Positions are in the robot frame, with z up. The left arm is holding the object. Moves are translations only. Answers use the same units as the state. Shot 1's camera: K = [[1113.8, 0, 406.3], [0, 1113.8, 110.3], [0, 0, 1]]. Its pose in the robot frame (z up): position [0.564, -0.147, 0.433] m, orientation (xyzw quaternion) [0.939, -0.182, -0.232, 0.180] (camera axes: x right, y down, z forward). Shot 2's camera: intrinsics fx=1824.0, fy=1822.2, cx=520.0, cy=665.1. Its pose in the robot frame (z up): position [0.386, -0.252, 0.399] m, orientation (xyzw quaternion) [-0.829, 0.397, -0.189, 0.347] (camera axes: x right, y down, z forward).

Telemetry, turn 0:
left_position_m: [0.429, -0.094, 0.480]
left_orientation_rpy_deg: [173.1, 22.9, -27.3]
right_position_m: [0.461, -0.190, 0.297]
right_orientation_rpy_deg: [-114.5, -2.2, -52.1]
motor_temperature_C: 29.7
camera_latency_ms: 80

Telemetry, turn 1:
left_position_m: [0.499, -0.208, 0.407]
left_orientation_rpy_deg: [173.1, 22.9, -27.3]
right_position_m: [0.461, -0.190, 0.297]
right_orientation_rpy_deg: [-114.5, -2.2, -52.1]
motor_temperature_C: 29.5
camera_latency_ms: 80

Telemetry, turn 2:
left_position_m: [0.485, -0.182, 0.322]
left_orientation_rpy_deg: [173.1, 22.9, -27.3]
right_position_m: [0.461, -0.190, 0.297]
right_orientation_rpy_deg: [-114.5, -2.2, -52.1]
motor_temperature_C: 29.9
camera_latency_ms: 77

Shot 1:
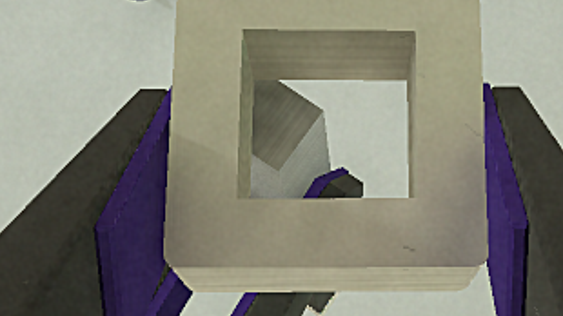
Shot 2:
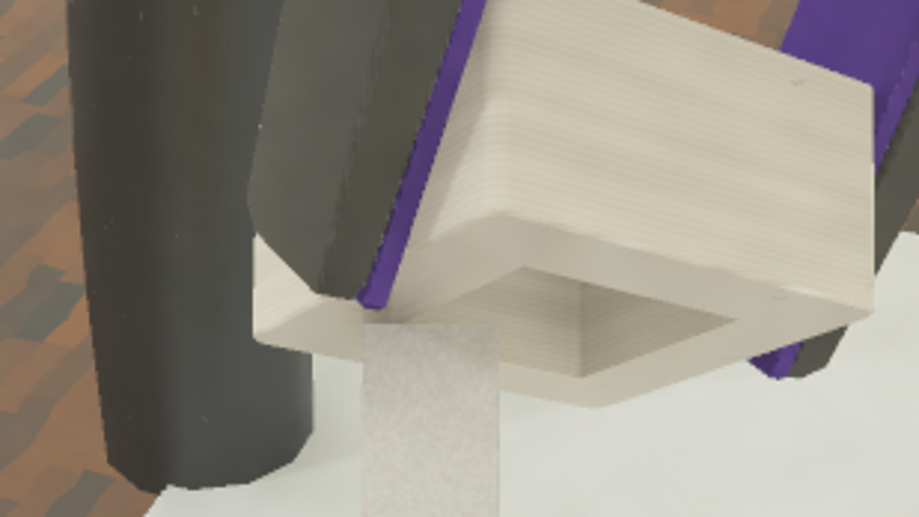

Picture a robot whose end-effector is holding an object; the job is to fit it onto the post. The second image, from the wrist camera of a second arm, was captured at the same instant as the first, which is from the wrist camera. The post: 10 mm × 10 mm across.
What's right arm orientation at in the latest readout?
[-114.5, -2.2, -52.1]

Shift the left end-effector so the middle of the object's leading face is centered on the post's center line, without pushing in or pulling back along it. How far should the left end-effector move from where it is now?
[-0.006, 0.007, 0.000]
